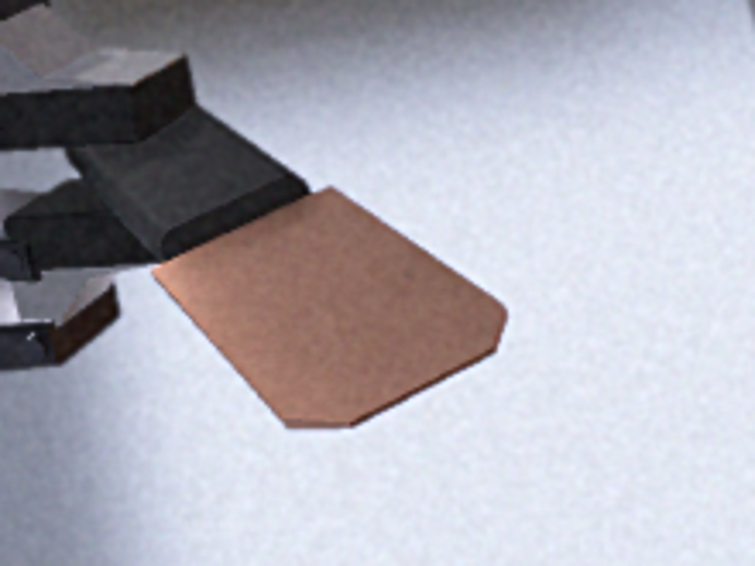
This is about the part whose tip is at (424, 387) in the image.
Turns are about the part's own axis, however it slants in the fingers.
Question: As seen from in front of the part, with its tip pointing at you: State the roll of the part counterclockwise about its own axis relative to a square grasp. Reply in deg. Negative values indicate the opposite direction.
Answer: 11

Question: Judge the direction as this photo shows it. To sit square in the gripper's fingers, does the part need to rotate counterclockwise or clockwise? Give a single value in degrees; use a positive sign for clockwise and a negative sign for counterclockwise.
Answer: 11

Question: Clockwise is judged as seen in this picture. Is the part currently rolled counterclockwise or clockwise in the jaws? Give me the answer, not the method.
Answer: Counterclockwise

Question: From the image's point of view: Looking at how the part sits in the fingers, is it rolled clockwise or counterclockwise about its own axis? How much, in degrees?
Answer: Counterclockwise, 11 degrees
